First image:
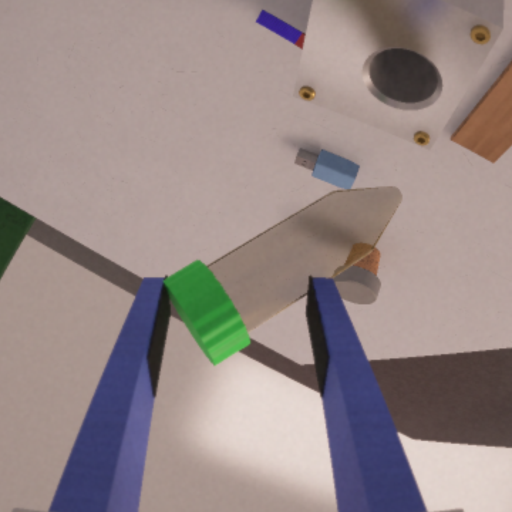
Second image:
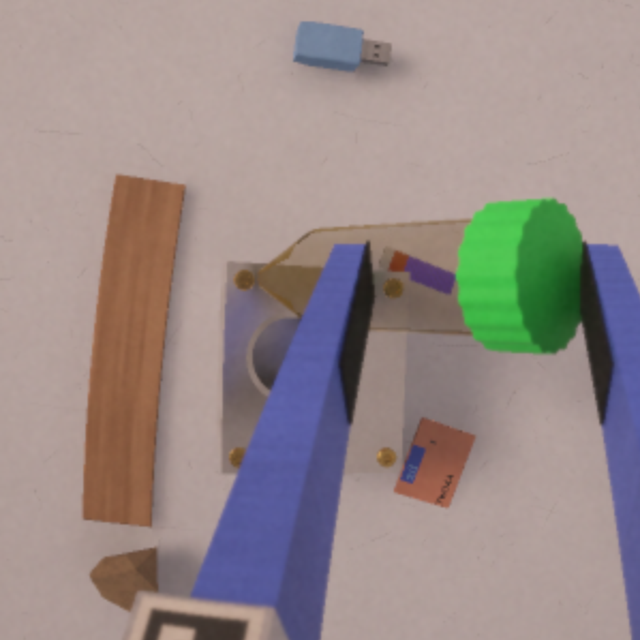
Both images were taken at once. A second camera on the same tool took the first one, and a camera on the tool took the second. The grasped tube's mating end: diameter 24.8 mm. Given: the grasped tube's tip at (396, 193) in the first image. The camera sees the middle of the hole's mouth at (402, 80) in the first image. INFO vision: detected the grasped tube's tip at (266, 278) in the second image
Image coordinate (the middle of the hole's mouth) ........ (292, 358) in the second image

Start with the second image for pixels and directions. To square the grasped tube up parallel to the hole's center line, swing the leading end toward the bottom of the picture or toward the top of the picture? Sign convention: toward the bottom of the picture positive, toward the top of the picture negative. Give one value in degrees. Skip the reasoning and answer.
-0.5
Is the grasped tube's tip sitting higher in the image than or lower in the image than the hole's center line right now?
Higher
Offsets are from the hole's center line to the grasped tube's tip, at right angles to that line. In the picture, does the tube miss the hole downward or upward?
It misses upward in the picture.
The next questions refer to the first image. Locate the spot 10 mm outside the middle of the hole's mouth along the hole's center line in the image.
(396, 97)
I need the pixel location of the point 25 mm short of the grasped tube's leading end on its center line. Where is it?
(344, 226)
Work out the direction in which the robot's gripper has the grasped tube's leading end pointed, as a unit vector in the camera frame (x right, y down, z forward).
[0.83, -0.52, 0.20]
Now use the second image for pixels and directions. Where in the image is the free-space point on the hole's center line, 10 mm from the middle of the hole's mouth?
(297, 361)
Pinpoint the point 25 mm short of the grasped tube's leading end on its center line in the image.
(331, 278)
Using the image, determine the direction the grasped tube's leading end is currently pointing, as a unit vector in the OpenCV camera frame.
[-0.84, 0.03, 0.55]
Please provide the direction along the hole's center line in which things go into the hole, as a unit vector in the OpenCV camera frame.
[-0.38, 0.03, 0.92]
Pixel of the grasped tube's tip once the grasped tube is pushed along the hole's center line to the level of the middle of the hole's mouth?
(256, 278)
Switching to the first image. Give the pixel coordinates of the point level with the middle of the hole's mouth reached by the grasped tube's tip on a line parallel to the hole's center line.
(412, 134)
